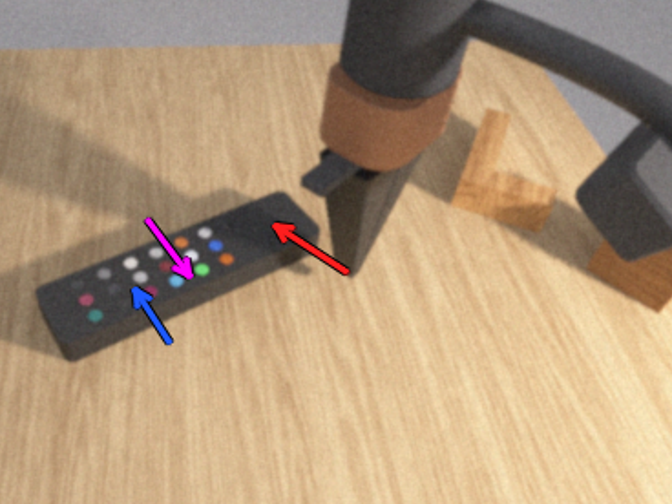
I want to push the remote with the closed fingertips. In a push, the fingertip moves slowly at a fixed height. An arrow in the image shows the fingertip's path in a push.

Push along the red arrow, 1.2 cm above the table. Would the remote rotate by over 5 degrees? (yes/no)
yes
